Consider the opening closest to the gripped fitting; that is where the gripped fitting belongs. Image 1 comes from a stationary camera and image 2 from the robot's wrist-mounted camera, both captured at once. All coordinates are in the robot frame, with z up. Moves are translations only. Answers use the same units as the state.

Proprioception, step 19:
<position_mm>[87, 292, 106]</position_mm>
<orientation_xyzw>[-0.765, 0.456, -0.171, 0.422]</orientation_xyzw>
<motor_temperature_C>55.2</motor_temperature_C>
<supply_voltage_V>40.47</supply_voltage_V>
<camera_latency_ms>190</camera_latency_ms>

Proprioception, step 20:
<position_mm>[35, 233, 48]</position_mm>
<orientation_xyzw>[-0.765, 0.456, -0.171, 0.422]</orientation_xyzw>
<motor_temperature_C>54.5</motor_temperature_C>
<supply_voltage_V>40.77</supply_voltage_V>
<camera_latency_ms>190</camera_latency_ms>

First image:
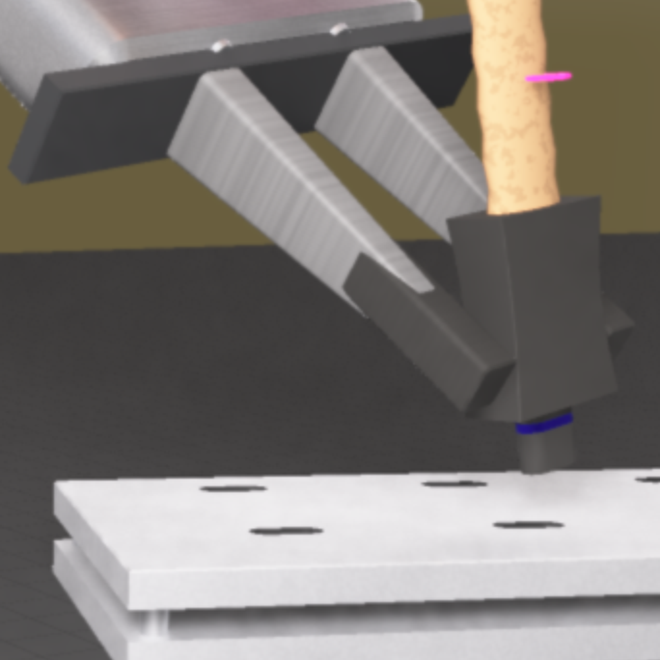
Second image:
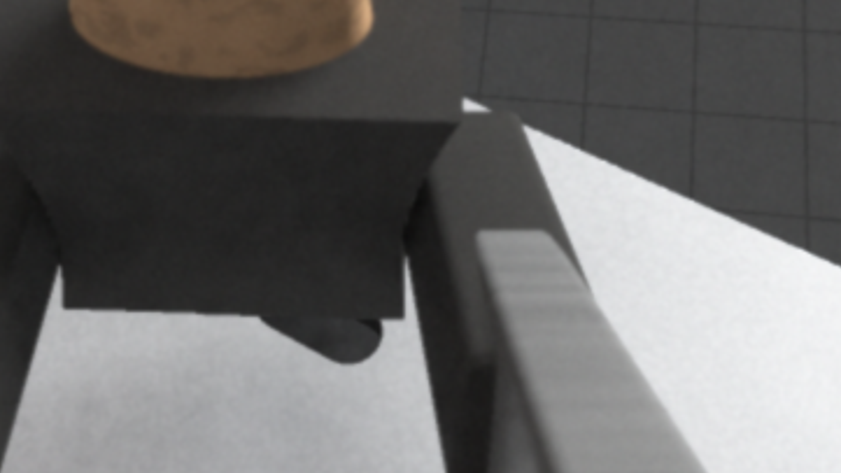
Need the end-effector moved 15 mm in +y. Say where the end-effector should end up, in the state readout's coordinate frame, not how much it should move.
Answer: [35, 248, 48]

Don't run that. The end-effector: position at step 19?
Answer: [87, 292, 106]
